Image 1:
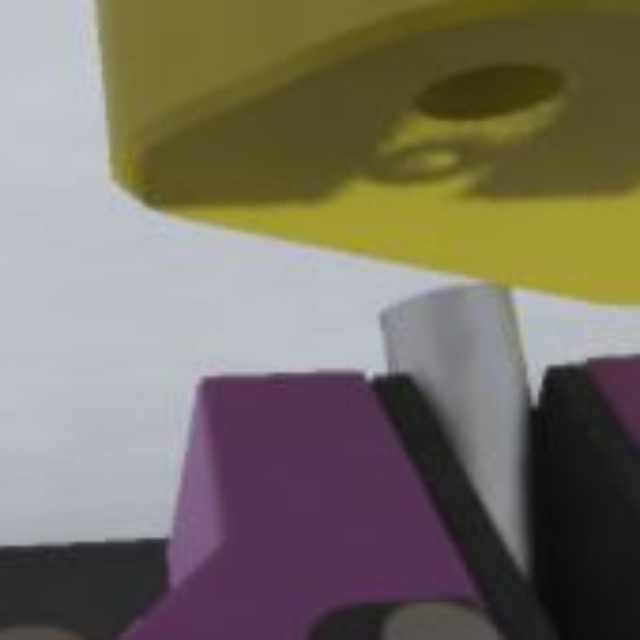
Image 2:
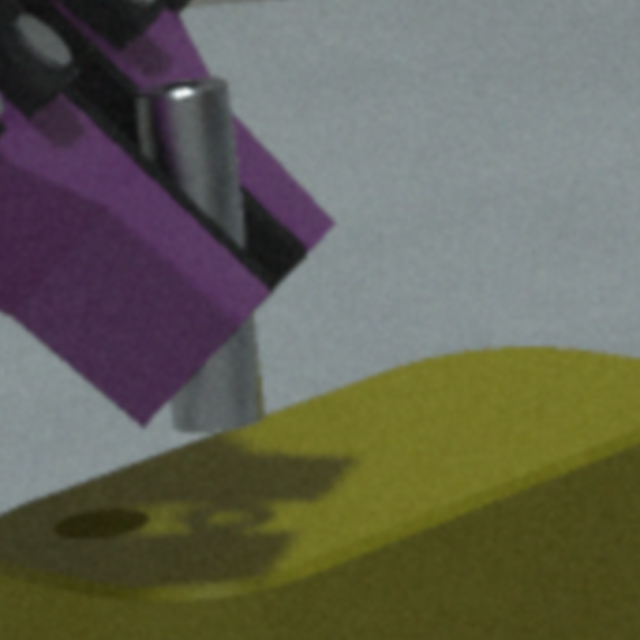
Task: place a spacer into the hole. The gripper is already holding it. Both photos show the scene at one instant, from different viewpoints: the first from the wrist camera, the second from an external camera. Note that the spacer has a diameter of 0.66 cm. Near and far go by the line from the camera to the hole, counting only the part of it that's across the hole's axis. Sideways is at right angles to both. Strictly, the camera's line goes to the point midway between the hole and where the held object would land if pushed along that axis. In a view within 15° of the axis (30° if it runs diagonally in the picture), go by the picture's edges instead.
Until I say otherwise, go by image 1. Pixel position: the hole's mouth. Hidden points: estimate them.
(489, 93)
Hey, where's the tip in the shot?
(445, 304)
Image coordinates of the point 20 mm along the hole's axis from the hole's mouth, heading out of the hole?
(548, 536)
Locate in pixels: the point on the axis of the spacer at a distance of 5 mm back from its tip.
(463, 405)
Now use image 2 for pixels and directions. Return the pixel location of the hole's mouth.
(101, 523)
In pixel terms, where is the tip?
(219, 421)
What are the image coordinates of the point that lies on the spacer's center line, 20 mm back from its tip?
(186, 140)
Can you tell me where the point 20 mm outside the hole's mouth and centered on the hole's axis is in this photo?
(70, 252)
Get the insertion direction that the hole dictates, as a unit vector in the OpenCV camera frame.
[0.13, 0.93, 0.35]
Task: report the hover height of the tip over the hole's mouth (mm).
7 mm
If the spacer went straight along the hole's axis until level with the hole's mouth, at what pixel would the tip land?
(228, 518)
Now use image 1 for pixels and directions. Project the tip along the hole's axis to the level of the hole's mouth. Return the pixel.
(426, 163)
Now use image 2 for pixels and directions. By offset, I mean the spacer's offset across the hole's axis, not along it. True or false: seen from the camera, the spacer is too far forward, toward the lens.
True
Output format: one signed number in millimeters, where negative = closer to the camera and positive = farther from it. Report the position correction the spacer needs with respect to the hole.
2
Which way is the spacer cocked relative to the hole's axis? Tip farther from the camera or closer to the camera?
closer
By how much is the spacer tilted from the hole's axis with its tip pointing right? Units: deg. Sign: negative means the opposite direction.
+1
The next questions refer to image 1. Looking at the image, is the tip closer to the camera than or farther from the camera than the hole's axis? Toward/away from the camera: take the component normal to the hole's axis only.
farther
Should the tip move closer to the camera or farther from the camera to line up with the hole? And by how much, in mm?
closer, 9 mm
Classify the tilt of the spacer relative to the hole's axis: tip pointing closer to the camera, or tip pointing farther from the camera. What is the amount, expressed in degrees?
0°
